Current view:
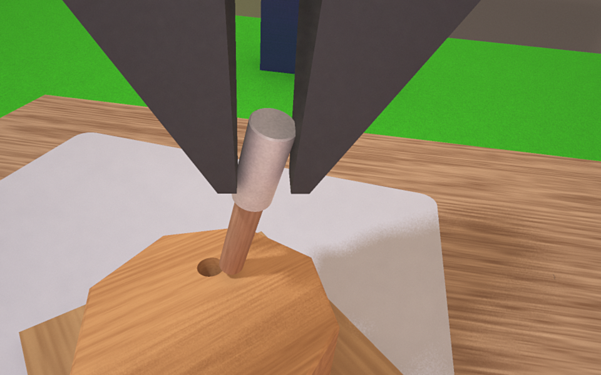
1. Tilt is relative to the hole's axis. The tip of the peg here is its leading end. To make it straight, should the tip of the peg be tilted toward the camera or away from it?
The tip should be tilted 16° toward the camera.
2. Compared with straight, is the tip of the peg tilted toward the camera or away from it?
The tip is tilted 16° away from the camera.
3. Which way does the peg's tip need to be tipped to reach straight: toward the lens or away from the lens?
Toward the lens, by 16°.
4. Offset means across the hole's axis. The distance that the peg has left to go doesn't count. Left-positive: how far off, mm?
-8.3 mm
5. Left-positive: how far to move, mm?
8.3 mm
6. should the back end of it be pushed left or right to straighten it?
left
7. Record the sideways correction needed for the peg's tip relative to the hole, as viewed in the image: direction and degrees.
Right, 9°
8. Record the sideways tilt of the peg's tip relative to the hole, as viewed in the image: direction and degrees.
Left, 9°
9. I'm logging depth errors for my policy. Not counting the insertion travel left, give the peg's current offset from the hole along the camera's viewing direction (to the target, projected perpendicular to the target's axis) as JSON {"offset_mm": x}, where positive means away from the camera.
{"offset_mm": -4.2}
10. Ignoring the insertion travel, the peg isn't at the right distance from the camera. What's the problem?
It's too close to the camera.
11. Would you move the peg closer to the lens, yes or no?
No
